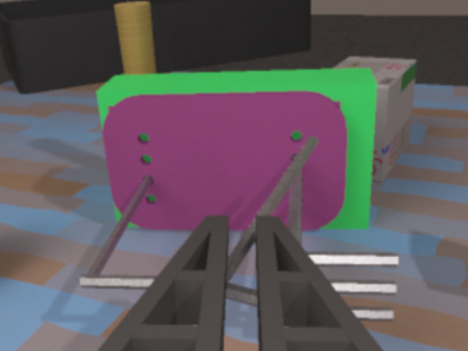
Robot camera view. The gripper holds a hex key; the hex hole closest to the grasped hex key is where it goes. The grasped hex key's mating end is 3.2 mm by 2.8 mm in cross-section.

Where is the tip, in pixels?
(312, 140)
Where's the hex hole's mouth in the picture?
(296, 137)
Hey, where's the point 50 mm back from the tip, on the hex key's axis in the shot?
(242, 248)
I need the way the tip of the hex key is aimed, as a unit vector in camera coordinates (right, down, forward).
[0.41, -0.54, 0.73]
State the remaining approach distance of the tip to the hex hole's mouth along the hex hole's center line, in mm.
16.3 mm
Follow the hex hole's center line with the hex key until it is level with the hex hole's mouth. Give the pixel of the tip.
(312, 121)
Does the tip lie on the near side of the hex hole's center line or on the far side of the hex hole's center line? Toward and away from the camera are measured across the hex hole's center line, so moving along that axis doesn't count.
Near side
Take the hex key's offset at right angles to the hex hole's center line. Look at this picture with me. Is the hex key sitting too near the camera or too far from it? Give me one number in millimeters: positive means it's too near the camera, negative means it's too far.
+4.7 mm
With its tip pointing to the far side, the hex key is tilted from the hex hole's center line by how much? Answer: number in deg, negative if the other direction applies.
-8.2
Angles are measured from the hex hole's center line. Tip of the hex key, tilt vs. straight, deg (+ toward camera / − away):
8.2°
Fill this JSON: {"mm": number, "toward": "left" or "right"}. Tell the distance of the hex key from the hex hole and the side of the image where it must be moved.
{"mm": 4.6, "toward": "left"}
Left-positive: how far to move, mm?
4.6 mm
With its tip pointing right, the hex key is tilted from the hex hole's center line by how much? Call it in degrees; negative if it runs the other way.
+17.6
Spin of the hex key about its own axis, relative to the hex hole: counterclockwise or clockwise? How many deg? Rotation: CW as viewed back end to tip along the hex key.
Can't tell exactly from this view: somewhere between 11.0° clockwise and 23.0° counterclockwise. I'd look again from closer, or from another side.
